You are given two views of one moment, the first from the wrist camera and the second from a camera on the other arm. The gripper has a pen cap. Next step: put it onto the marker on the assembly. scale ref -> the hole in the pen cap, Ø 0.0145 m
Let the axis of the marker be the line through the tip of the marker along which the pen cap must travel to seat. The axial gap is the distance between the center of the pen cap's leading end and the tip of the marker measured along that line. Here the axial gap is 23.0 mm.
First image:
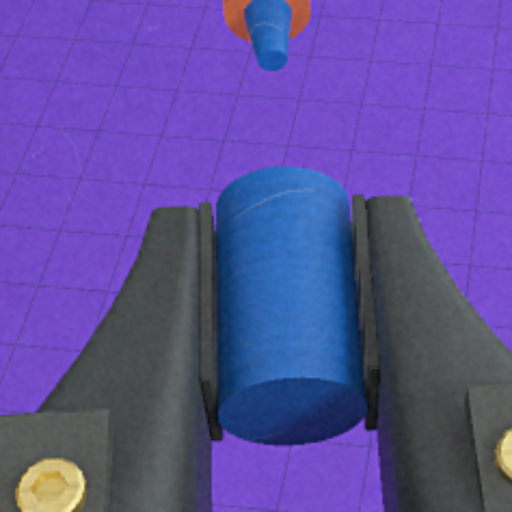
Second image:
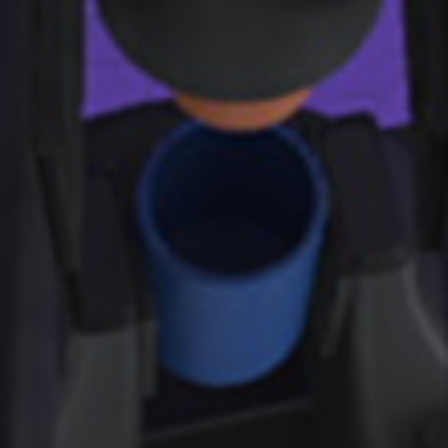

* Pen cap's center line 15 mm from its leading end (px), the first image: (288, 310)
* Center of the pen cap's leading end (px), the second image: (232, 196)
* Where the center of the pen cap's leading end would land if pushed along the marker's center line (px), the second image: (231, 86)
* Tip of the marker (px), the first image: (272, 60)

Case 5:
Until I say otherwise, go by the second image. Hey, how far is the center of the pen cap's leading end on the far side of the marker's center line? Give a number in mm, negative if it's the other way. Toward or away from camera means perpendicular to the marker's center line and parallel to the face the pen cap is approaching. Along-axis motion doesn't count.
2
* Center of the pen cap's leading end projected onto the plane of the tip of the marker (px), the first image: (269, 70)
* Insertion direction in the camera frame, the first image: [-0.14, -0.80, 0.58]
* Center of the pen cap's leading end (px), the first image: (283, 205)

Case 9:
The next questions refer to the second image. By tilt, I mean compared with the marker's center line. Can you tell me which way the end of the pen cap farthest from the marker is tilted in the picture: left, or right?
Left

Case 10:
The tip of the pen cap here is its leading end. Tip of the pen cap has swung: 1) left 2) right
2
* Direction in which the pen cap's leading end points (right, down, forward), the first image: [-0.10, -0.81, 0.57]
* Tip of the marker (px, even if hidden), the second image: (240, 105)
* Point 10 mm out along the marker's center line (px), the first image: (278, 117)
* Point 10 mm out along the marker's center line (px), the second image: (241, 155)
